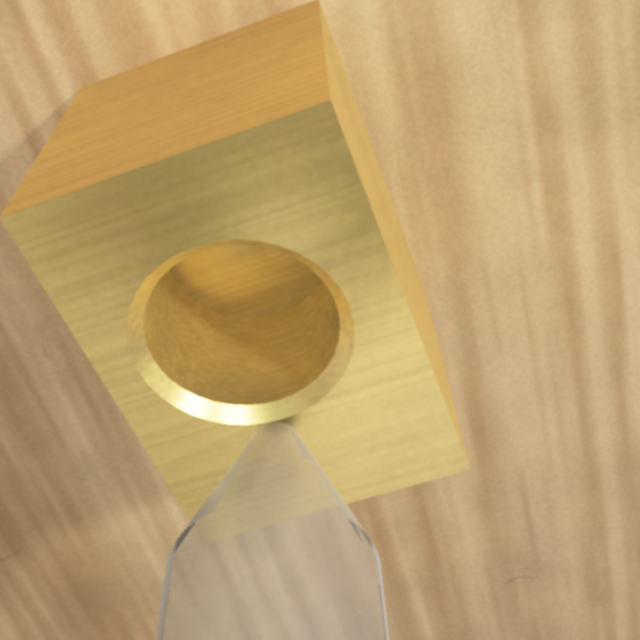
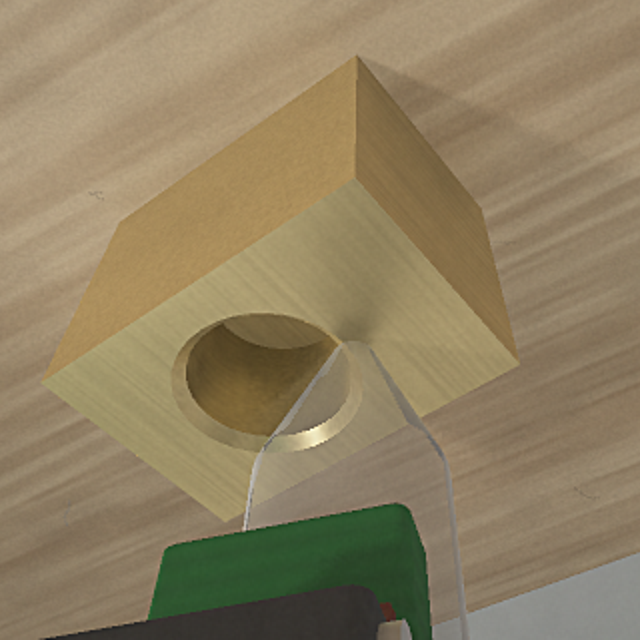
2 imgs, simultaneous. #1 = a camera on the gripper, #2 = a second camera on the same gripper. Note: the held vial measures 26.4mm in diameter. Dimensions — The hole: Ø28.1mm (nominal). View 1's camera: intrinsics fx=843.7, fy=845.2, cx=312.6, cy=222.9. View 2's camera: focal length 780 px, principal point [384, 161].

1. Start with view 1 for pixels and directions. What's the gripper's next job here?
Shift the held vial 5.7 mm left and 16.2 mm towards the camera. Then slide it straight in.
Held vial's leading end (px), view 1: [276, 439]
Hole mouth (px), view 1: [241, 338]
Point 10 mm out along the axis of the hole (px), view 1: [237, 384]
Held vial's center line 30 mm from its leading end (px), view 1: [273, 621]
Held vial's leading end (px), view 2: [353, 356]
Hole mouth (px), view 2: [267, 387]
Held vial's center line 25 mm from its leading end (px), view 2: [351, 490]
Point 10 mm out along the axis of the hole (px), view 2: [261, 434]
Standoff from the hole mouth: 2.7 mm
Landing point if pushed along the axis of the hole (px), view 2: [353, 344]
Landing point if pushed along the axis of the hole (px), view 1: [276, 426]

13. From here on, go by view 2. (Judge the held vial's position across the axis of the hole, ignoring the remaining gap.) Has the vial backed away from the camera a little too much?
No
